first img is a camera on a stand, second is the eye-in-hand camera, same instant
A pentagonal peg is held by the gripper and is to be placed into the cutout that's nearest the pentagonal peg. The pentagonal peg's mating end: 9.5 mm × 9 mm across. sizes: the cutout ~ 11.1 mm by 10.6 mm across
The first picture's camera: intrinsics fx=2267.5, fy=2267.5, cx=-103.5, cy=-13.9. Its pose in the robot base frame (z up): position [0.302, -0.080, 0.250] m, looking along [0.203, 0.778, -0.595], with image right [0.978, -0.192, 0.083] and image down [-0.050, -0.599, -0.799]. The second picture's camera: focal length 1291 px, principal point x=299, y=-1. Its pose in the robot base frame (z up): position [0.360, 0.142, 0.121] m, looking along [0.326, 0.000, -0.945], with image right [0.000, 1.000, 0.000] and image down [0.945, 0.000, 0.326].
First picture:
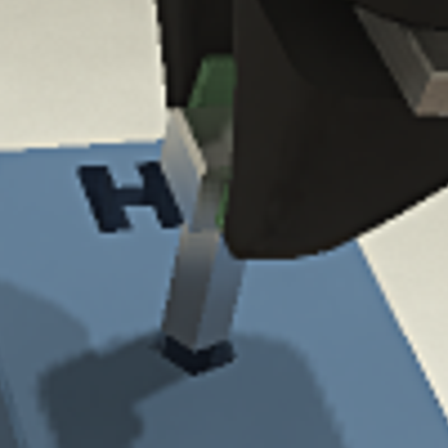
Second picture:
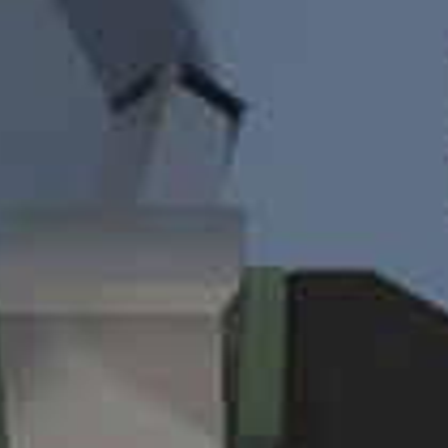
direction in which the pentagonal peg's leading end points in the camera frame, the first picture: [-0.08, 0.80, 0.59]
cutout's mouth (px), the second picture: x=177, y=124
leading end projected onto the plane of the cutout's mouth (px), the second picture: x=176, y=117
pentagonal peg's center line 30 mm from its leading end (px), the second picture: x=126, y=349
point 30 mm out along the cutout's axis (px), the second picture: x=133, y=325
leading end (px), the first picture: x=194, y=326
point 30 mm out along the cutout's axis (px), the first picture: x=230, y=185
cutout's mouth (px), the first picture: x=194, y=344
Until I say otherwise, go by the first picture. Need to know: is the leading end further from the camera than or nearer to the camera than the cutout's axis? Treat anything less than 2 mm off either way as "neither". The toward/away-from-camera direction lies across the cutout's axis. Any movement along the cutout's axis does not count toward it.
neither
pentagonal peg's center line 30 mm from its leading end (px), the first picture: x=230, y=165
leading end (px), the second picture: x=172, y=135
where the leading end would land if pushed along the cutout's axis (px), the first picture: x=190, y=344
